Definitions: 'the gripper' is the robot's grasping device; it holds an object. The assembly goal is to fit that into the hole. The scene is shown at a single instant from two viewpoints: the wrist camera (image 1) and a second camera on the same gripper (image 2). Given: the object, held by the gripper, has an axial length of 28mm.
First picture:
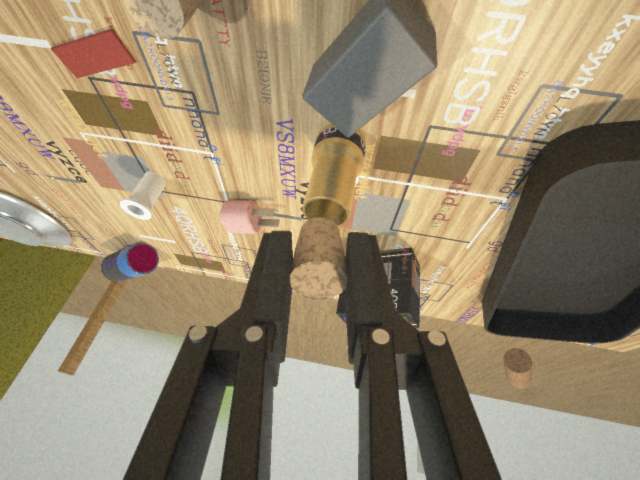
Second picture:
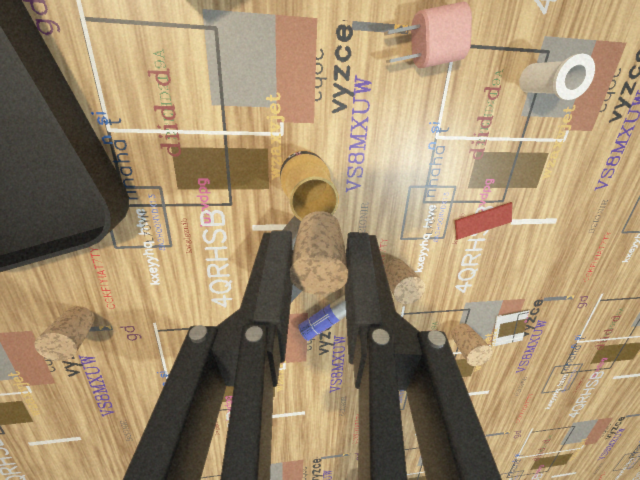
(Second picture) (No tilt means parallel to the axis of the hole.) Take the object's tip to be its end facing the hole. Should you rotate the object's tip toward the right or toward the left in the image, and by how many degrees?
Toward the left, 14°
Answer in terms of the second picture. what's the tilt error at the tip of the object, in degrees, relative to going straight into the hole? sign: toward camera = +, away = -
+11°
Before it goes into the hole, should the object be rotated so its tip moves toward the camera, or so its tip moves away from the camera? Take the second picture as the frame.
It should be rotated so its tip moves away from the camera.
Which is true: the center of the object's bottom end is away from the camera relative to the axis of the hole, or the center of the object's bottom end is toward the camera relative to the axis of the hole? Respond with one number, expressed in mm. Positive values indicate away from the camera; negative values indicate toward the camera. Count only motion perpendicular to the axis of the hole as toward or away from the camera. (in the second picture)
6.0
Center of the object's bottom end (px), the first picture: [319, 233]
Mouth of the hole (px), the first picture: [325, 213]
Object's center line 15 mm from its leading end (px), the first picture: [319, 256]
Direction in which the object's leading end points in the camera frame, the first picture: [0.01, -0.66, 0.75]
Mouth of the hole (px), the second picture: [314, 201]
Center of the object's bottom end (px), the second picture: [319, 227]
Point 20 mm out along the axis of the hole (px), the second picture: [321, 217]
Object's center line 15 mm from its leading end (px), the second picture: [319, 250]
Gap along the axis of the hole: 16.4 mm
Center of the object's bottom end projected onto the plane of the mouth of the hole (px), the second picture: [314, 213]
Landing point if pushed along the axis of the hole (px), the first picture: [325, 205]
